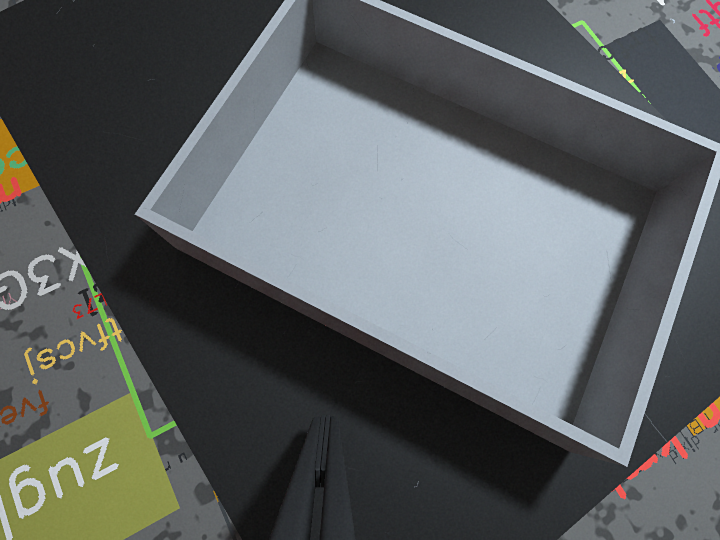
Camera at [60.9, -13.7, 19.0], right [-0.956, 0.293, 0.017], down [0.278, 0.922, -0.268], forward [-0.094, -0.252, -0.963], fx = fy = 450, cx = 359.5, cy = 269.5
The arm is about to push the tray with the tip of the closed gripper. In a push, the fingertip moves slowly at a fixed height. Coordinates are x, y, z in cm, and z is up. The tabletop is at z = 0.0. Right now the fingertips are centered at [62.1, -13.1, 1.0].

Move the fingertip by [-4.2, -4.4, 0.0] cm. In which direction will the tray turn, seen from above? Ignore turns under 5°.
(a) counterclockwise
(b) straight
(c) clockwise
b

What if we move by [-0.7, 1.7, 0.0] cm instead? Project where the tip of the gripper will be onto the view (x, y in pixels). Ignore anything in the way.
[357, 462]

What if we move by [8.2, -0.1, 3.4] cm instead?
[46, 513]
